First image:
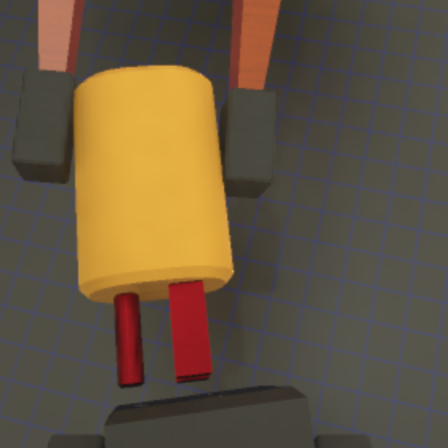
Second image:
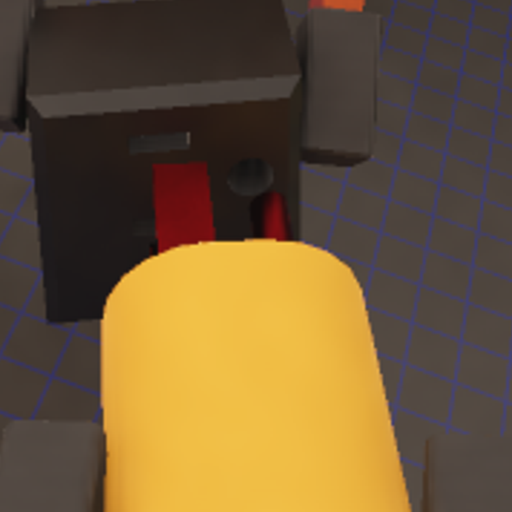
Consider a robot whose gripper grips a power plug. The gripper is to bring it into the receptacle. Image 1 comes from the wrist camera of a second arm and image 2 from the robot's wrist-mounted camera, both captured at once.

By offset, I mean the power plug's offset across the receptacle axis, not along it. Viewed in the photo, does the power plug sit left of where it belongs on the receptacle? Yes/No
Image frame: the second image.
No
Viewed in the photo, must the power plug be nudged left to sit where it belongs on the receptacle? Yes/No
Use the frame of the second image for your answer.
Yes
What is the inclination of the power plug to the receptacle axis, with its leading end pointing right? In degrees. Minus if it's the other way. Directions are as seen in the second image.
1.3
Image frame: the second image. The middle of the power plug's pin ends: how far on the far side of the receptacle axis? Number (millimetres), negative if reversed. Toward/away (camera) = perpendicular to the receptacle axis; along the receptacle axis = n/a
1.4
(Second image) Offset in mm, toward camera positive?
-1.4 mm
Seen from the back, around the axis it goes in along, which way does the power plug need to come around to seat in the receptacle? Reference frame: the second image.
Counterclockwise
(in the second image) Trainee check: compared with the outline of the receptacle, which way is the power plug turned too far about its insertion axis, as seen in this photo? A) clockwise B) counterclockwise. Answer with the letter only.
A
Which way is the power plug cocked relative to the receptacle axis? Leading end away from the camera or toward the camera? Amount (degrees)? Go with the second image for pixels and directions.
toward, 3.7°
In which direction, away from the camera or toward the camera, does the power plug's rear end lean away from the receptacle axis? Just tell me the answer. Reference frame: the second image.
away
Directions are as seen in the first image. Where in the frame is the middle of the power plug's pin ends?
[164, 383]
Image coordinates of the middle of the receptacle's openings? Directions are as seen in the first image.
[176, 400]
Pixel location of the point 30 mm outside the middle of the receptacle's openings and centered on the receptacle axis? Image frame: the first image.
[161, 230]
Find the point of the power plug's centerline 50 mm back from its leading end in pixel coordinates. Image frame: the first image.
[145, 122]
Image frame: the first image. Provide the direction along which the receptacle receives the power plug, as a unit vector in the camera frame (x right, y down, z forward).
[0.12, 0.93, -0.34]
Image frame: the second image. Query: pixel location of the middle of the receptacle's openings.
[202, 181]
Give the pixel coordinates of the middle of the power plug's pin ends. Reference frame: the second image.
[219, 204]
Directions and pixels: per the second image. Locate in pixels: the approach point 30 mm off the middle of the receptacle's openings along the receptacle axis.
[229, 373]
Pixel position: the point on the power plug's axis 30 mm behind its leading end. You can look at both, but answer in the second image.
[244, 418]
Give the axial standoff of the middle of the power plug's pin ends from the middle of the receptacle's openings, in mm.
3.1 mm
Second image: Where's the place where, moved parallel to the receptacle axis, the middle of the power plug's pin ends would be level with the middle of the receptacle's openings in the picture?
[217, 187]
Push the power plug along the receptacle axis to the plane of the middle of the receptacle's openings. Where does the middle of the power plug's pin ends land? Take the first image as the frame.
[166, 401]
